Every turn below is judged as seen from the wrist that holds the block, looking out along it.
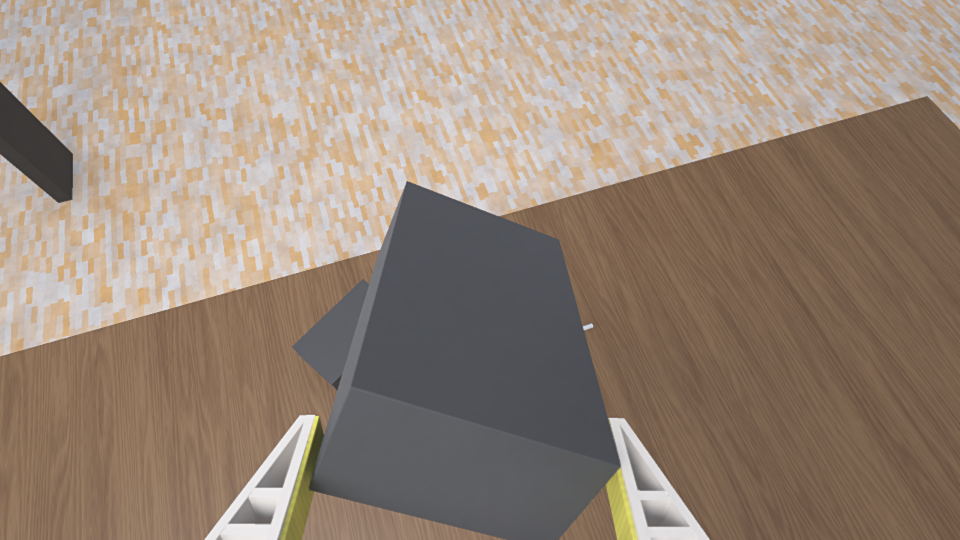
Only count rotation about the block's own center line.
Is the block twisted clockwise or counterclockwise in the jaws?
clockwise
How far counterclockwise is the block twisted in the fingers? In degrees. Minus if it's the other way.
-22
